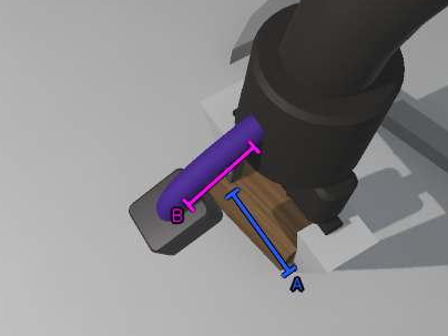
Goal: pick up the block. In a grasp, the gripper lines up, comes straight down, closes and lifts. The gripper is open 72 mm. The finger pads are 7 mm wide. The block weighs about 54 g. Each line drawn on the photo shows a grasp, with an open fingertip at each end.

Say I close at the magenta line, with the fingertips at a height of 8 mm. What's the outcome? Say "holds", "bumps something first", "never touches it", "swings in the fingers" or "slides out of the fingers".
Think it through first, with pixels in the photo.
Open fingertips: [188, 204] and [254, 146]
Way in: clear.
The fingers overlap it by 21 mm from their tips.
Width at the pads: 36 mm
Once gripped, the pads press on it head-on.
Weight: about 54 g
Center of mass: [260, 207], 41 mm horizontally from the middle of where it's gripped
The pads can hold that.
Answer: holds
